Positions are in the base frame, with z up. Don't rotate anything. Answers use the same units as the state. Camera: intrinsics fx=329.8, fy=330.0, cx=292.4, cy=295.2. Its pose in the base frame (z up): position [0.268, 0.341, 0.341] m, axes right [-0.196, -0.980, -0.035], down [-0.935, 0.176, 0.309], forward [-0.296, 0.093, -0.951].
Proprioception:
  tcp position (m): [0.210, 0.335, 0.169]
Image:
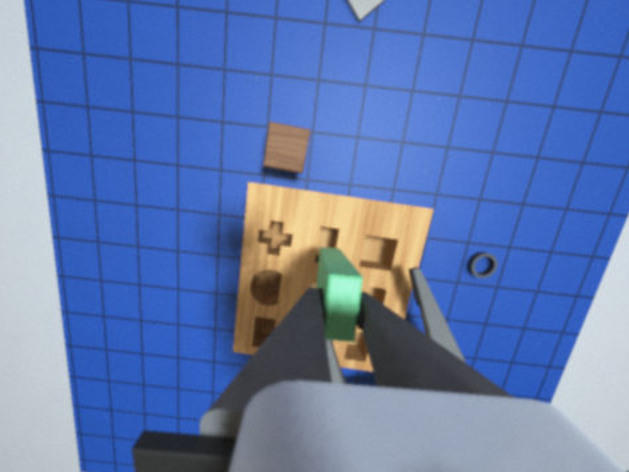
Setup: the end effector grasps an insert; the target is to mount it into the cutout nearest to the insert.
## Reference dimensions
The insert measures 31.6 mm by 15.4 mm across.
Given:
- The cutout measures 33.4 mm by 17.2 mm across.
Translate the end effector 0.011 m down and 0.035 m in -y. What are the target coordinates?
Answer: [0.210, 0.300, 0.158]
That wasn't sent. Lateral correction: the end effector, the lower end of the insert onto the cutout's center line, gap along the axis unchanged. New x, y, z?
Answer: [0.221, 0.332, 0.169]
